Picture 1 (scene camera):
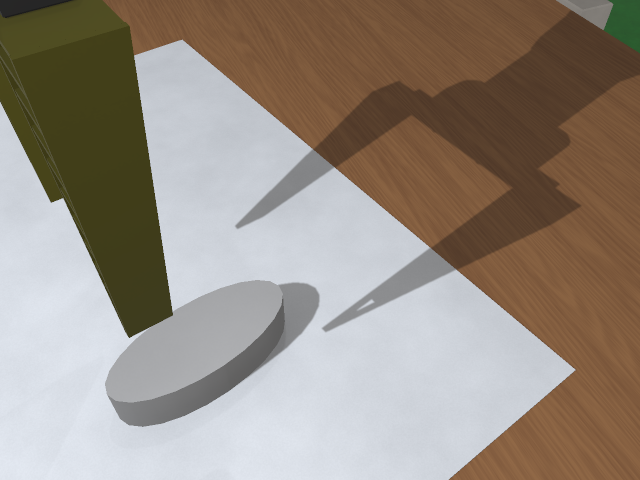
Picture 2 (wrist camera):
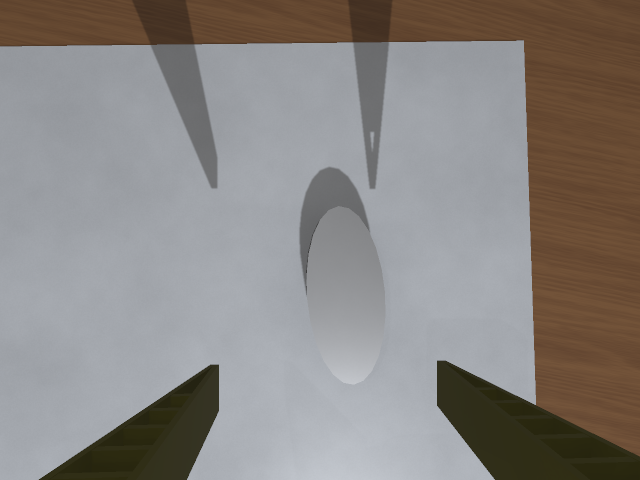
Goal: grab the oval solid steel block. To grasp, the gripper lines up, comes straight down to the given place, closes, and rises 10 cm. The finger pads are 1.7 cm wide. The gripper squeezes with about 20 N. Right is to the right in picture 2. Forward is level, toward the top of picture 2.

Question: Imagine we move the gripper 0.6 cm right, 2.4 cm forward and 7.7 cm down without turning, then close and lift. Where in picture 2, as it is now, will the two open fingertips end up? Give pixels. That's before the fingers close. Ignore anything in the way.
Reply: (258, 294) and (401, 292)

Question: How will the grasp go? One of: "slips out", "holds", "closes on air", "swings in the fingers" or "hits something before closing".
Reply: holds

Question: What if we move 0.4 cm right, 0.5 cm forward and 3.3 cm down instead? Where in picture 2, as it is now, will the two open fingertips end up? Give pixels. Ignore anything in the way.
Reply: (243, 349) and (420, 346)

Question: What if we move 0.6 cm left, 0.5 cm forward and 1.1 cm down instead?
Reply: (209, 364) and (413, 360)
